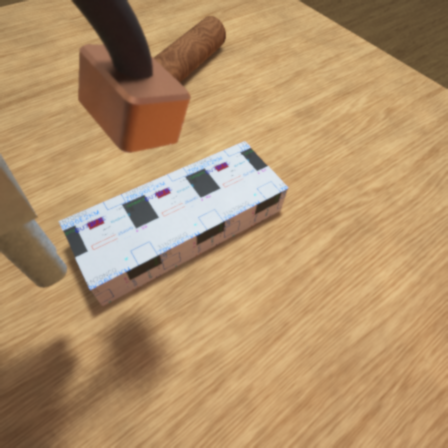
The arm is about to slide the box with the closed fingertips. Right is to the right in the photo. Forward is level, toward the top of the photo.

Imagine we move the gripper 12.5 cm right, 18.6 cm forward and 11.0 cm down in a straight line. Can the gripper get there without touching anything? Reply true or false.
false
